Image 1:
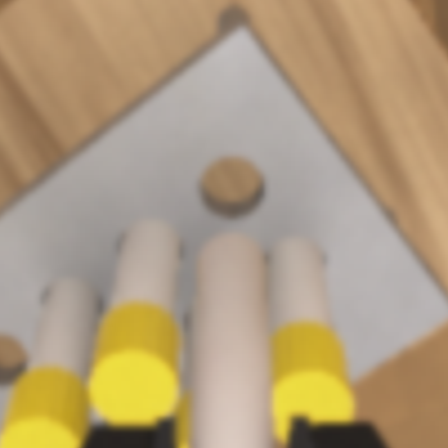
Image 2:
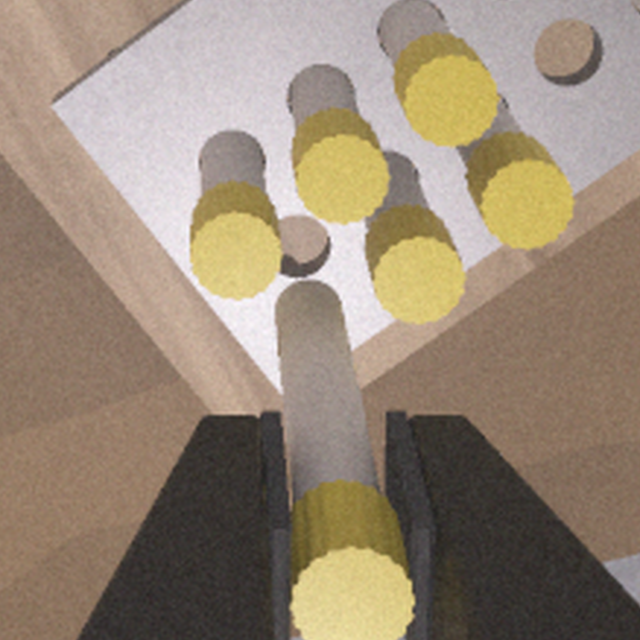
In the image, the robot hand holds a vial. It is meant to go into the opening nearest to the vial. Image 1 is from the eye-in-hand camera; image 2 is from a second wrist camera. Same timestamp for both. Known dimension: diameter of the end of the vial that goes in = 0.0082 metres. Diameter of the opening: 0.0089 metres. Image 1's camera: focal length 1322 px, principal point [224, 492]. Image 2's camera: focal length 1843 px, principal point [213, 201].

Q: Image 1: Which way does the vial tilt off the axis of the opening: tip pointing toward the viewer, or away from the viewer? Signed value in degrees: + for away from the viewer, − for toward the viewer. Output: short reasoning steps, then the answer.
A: Tip at [231, 261]
30 mm back along its center line: [232, 380]
If it were straight, that would be at [232, 380]
The difference has a component of 0.3 px toward the viewer
At about 8.58 px/mm, that's 0.3 / 8.58 = 0.0 mm
Its rear end leans asin(0.0 / 30) = 0° that way
So: 0
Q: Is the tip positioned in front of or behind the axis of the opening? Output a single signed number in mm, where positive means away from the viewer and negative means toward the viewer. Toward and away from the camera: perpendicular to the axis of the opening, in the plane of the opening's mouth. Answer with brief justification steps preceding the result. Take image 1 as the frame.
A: Image 1: tip at [231, 261], opening at [232, 188]
Image 2: tip at [308, 308], opening at [297, 246]
Let g be the gap along the axis, d the offset away from image 1's camera, and s the offset to the right in image 1
s ≈ -0.2 mm
In image 1 it looks 8.7 mm out along the axis: 0.35 g + 0.94 d = 8.7
In image 2 it looks 7.6 mm out along the axis: 0.3 g - 0.94 d - 0.14 s = 7.6
Solving: g = 25.0 mm, d = -0.1 mm
So: -0.1
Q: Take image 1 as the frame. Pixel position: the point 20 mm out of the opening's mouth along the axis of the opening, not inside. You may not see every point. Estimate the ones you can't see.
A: [232, 246]
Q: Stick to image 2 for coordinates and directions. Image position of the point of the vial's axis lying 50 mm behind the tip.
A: [334, 484]
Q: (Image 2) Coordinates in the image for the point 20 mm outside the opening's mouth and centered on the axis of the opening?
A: [304, 295]
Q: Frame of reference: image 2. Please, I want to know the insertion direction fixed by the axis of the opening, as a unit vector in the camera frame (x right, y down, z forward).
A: [0.00, -0.27, 0.96]
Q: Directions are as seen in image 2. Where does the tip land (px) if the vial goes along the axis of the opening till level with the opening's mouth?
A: [298, 247]
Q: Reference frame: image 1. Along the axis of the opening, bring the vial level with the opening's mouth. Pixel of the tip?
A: [230, 187]
